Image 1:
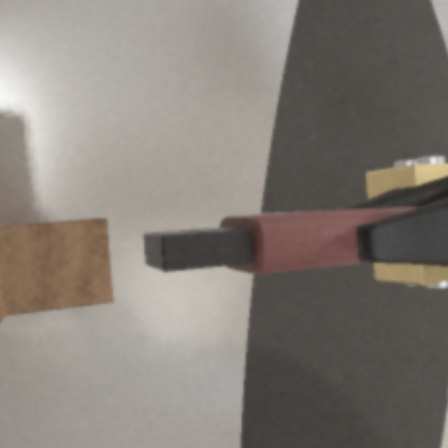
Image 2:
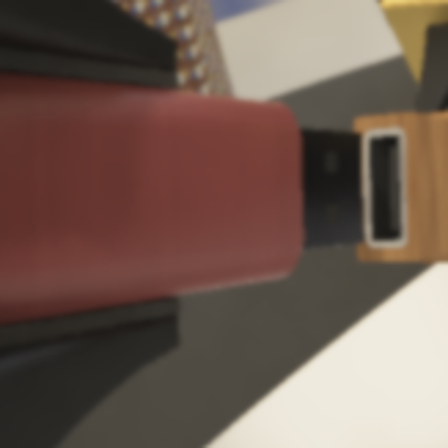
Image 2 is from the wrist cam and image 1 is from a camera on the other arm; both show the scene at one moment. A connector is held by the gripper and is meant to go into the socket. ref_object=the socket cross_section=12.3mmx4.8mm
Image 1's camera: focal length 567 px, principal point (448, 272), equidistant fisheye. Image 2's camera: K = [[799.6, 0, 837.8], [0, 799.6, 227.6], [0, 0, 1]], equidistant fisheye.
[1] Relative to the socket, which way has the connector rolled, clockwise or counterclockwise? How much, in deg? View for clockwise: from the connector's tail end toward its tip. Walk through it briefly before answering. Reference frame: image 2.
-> Across its tip, its midline runs from (348, 133) to (351, 243)
Matched to the socket, that would run from (348, 133) to (351, 243)
So it's rolled about 0°
Final answer: 0 deg
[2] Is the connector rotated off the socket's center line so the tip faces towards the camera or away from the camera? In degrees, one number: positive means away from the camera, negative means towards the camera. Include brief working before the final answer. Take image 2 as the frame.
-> If it were straight, the connector would be seen about 39° from end-on
It's seen about 40° from end-on
Its tail end leans 40 - 39 = 1° away from the camera, so its tip points towards the camera
Final answer: -1
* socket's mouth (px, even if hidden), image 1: (101, 256)
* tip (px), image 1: (152, 251)
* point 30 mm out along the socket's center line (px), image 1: (307, 238)
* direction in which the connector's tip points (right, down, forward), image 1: [-0.75, 0.10, -0.66]
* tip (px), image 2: (349, 188)
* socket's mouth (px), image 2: (384, 188)
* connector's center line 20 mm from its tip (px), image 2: (218, 191)
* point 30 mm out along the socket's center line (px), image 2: (193, 191)
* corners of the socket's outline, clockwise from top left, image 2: (368, 136), (400, 133), (402, 241), (371, 241)
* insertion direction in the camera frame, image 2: [0.08, -0.05, 1.00]
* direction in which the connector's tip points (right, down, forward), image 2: [0.08, -0.05, 1.00]
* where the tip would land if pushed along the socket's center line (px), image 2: (384, 188)
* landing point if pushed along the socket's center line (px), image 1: (101, 256)
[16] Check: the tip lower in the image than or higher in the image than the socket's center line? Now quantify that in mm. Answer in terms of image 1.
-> 0.0 mm
